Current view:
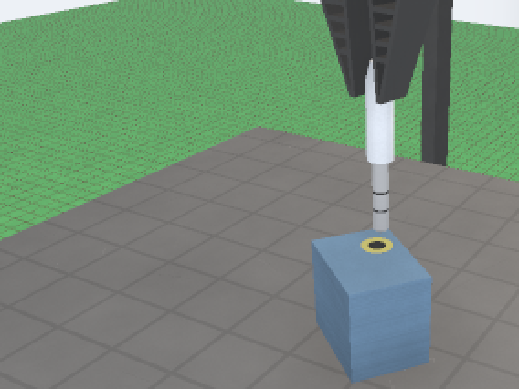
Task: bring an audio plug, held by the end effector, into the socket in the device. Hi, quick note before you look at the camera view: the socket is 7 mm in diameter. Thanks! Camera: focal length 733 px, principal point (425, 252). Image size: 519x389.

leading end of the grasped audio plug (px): (381, 229)
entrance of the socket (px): (377, 245)
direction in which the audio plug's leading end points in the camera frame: [-0.02, 0.88, 0.48]
